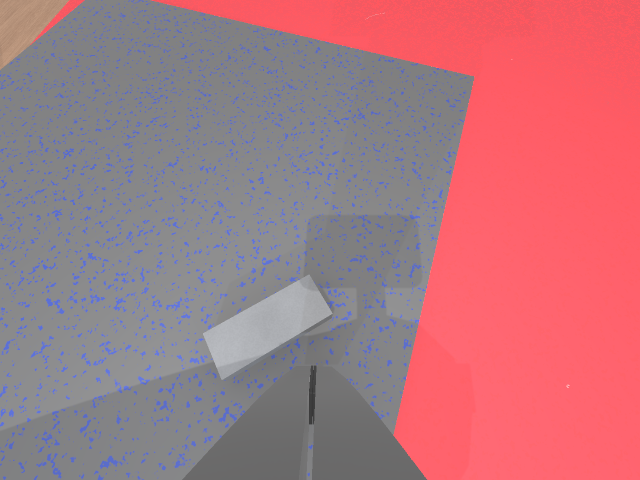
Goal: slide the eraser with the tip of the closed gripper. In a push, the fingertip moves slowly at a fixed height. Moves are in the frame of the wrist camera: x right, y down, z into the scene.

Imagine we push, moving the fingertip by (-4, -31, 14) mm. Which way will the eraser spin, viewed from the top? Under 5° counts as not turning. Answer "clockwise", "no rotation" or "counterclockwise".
counterclockwise

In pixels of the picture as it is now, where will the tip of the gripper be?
(305, 303)

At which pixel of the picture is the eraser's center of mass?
(270, 325)
